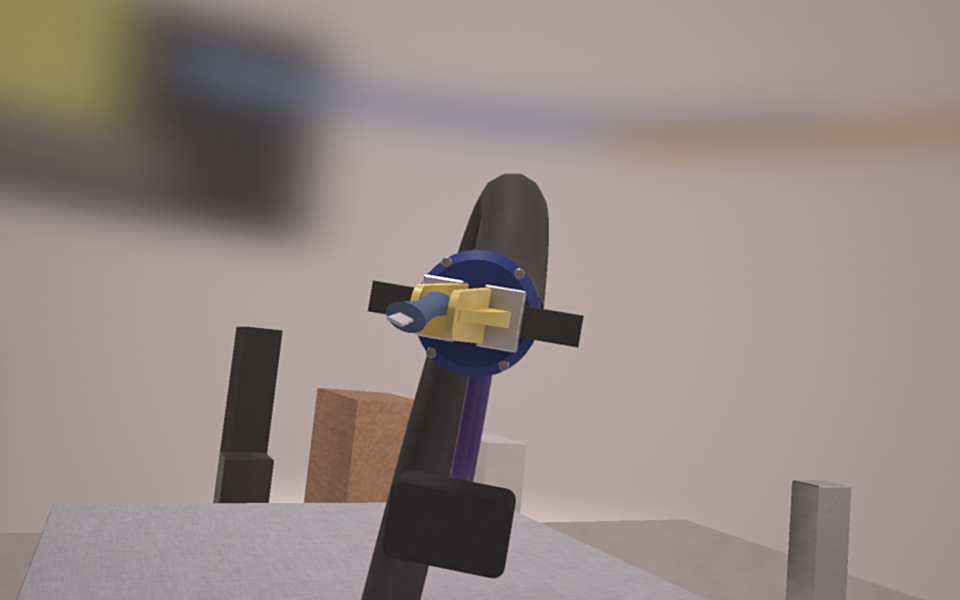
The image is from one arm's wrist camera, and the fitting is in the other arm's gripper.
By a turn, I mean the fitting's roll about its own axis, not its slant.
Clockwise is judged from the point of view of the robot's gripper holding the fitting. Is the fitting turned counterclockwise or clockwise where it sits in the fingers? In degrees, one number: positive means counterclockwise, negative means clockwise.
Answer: 17.8
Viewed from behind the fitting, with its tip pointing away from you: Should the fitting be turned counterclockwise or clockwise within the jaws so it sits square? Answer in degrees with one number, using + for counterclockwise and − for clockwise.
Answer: -17.8
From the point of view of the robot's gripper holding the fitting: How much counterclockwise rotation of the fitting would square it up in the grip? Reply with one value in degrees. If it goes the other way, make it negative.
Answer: -17.8
